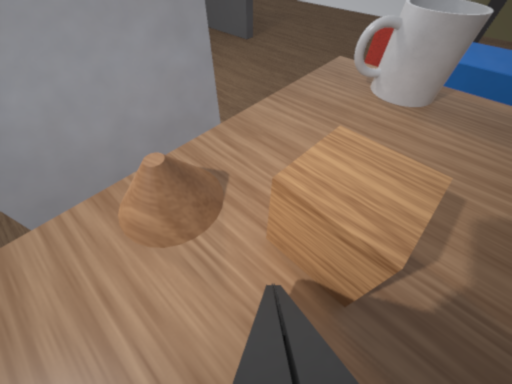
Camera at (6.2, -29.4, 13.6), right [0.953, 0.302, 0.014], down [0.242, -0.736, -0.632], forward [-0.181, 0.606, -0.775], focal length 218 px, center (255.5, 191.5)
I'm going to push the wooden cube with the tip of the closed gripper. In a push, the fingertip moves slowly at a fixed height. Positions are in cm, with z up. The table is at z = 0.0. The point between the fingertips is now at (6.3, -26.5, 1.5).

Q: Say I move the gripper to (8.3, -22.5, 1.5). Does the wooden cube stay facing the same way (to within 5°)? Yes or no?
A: Yes
